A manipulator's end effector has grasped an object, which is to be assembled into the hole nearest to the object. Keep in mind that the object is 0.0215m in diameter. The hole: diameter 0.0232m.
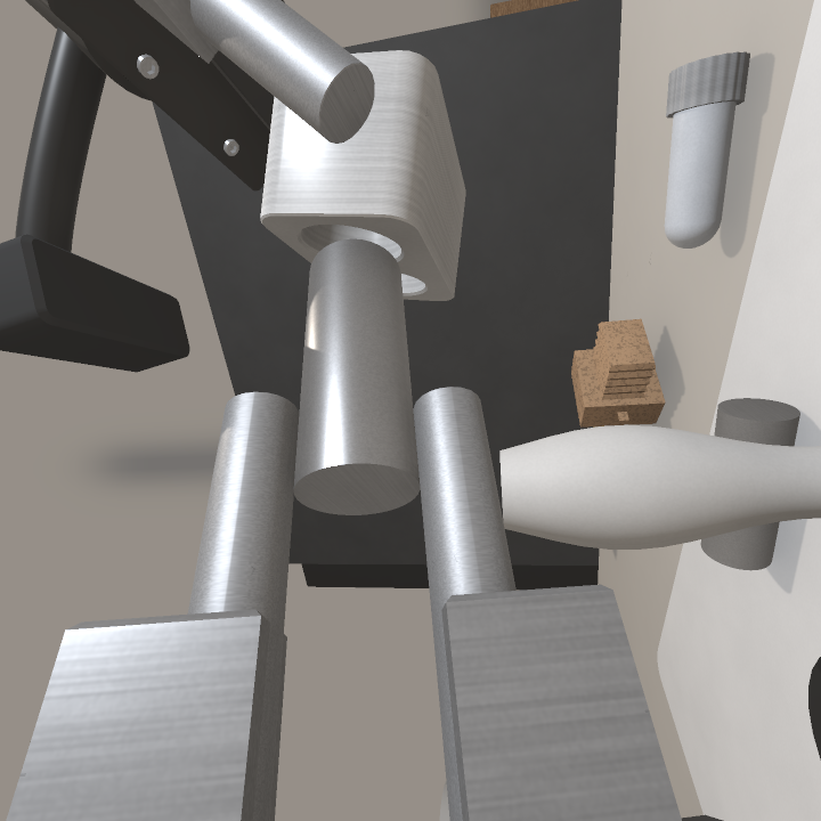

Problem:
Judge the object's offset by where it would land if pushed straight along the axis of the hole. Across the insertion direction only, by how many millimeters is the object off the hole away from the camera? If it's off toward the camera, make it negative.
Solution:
+2.3 mm
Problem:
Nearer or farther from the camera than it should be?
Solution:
farther
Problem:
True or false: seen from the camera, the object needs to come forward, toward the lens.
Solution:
True
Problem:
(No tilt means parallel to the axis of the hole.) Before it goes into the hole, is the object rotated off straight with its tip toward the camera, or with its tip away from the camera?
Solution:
It's rotated with its tip away from the camera.
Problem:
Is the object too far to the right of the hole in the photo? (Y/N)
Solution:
Y
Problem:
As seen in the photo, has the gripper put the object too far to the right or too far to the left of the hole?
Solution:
It has put it too far to the right.
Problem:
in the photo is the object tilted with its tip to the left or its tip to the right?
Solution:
left
